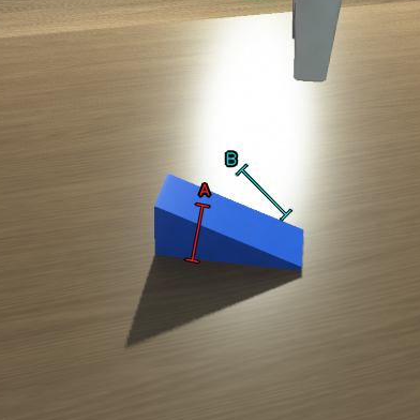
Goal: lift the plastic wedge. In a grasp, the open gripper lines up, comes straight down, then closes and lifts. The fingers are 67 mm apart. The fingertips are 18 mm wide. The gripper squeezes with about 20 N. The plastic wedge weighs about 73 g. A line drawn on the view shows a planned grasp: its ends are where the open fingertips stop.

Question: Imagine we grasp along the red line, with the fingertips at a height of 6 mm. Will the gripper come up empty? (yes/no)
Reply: no
